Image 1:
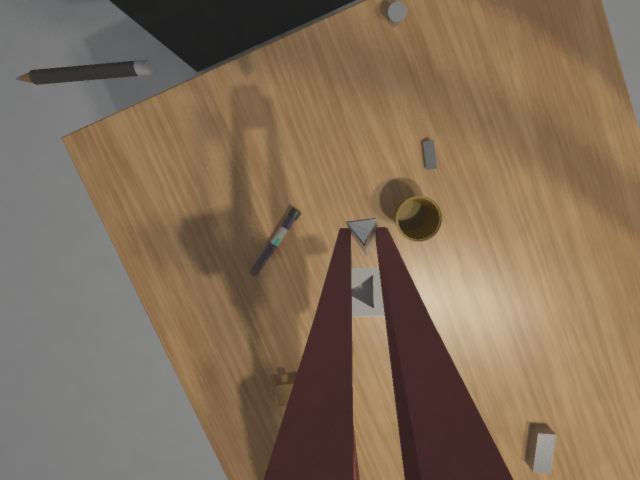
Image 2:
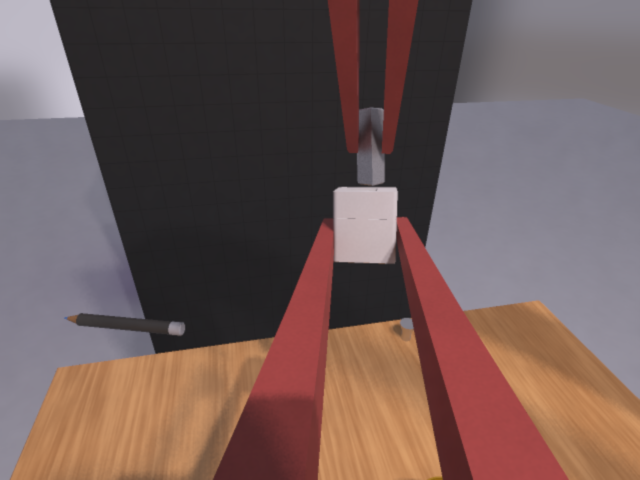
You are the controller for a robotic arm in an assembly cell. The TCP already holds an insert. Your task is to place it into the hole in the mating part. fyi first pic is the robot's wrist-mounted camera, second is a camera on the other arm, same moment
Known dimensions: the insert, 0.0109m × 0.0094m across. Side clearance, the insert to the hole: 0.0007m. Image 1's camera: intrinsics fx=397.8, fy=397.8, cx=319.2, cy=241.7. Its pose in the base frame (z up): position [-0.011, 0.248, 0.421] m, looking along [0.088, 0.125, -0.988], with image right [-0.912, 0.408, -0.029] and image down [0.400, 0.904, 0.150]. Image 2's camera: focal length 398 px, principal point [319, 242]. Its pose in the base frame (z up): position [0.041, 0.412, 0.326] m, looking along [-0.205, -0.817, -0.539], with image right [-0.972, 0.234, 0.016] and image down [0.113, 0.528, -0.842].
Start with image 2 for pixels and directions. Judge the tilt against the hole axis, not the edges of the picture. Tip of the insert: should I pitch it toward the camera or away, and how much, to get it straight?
Toward, 2°
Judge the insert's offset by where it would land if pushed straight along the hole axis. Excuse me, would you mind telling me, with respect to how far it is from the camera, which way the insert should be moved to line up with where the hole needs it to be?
Nearer the camera
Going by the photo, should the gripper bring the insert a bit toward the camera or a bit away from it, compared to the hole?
A bit toward the camera, 20.2 mm.
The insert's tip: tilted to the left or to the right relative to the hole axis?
right
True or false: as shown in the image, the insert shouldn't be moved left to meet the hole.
False
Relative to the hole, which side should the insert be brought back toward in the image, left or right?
Left
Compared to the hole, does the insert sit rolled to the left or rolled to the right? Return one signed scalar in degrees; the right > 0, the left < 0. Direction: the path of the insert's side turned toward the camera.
-25
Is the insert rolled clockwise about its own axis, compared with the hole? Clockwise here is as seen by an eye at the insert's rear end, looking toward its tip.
yes
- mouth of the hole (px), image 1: [363, 291]
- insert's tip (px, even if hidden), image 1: [365, 241]
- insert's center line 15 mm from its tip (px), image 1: [364, 235]
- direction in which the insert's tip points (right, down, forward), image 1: [0.15, 0.15, 0.98]
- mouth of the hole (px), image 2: [366, 189]
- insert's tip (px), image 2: [371, 184]
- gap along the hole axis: 0.3 mm
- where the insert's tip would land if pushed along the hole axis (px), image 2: [371, 185]
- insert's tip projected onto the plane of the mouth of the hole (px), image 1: [365, 241]
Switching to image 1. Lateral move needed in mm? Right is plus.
-1.3 mm
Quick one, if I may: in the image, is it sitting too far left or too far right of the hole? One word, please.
right
